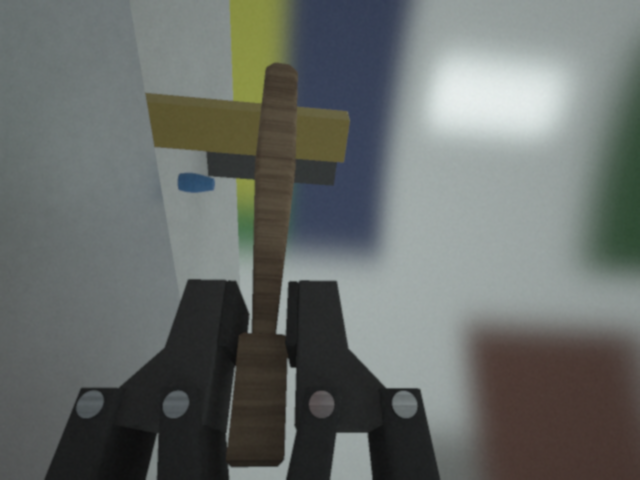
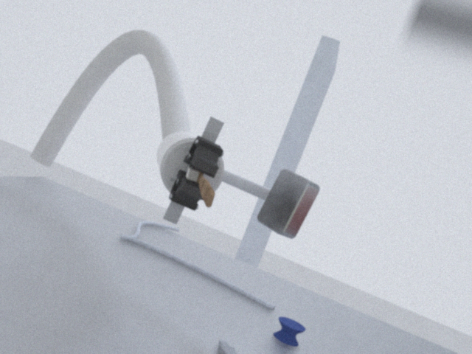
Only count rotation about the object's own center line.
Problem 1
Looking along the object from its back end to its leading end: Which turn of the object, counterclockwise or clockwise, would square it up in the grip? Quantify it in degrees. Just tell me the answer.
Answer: 9° counterclockwise
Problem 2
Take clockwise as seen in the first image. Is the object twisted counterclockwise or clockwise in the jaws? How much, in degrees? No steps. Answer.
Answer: 9° clockwise
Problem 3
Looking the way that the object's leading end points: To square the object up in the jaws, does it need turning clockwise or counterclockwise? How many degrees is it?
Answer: 9° counterclockwise
